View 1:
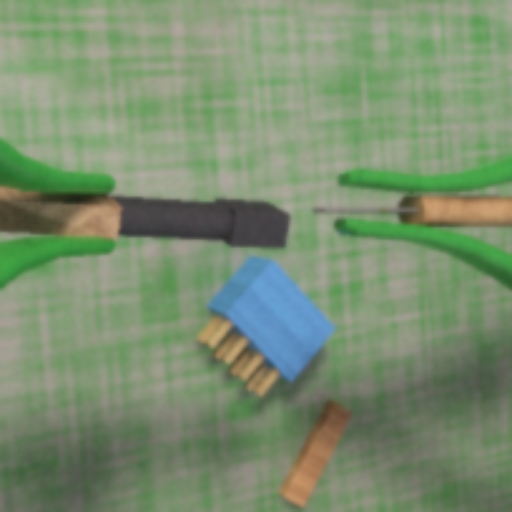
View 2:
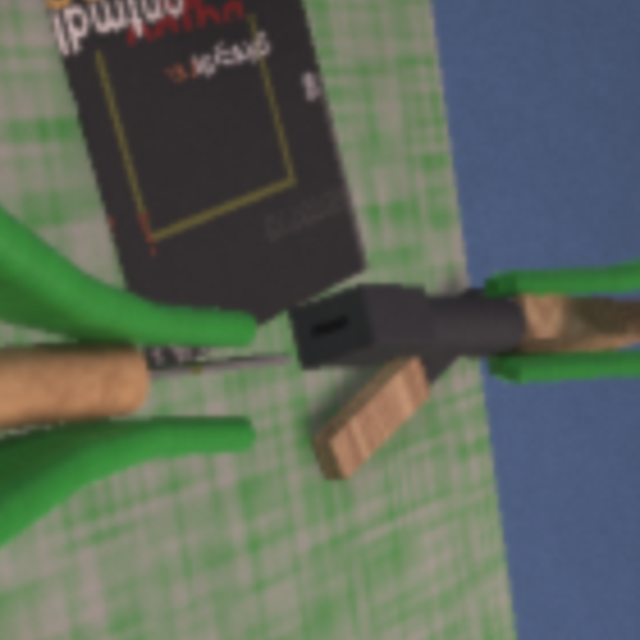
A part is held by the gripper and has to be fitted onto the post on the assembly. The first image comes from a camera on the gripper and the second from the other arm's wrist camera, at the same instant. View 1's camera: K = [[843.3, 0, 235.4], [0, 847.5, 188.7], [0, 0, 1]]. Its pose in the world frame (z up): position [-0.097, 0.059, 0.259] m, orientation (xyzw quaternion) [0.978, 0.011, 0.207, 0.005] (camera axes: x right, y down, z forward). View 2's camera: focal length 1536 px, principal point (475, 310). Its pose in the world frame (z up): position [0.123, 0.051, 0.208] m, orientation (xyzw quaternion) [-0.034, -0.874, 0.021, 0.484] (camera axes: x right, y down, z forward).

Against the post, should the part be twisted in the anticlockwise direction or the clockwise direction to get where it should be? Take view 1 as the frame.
anticlockwise
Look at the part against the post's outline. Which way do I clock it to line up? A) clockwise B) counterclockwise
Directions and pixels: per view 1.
B
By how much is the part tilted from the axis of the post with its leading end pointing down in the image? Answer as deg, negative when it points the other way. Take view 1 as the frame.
3
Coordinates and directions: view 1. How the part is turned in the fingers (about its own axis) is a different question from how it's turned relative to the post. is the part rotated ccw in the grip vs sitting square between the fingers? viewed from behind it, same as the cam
no
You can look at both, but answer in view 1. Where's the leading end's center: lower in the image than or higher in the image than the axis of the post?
Lower
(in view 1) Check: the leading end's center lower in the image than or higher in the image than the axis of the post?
Lower
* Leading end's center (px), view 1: (276, 224)
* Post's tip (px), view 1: (318, 210)
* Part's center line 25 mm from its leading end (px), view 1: (164, 218)
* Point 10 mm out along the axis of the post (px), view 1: (277, 210)
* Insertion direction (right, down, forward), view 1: [0.91, 0.02, 0.42]
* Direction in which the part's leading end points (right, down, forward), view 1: [0.91, 0.07, 0.41]
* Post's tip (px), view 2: (273, 359)
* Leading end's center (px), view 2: (329, 326)
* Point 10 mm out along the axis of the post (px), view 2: (330, 353)
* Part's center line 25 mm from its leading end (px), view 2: (450, 326)
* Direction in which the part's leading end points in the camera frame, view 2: [-0.54, -0.01, -0.84]
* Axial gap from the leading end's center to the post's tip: 10.1 mm
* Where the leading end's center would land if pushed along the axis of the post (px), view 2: (272, 331)
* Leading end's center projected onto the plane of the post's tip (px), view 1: (318, 224)
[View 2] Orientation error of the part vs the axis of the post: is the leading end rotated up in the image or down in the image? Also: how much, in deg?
3° up
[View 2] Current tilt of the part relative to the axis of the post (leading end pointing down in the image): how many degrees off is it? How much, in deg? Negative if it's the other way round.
-3
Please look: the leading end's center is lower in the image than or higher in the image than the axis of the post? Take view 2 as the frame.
Higher
